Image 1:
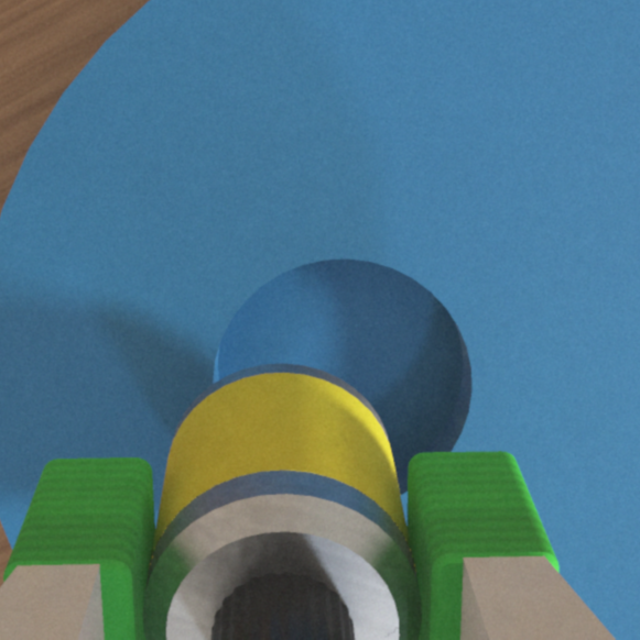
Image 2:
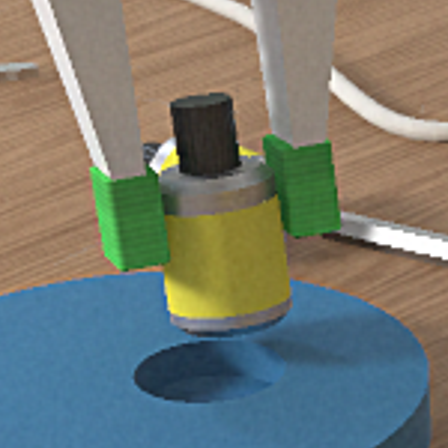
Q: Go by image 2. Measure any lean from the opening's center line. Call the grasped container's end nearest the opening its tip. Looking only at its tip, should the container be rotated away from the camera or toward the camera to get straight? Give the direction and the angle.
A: Away from the camera, 7.2°
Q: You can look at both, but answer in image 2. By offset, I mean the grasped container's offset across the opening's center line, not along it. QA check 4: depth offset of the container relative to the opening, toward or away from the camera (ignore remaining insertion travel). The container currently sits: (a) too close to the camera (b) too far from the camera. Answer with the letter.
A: b
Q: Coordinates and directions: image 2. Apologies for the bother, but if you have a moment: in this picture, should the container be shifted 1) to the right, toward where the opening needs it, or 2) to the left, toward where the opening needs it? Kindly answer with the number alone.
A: 2
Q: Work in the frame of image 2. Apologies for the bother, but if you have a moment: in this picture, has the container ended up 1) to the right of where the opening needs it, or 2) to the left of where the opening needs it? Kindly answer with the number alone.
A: 1
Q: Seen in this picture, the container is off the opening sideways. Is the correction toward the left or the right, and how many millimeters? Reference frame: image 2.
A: Toward the left, 5.0 mm
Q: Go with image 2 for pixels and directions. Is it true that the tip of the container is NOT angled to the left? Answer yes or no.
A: yes
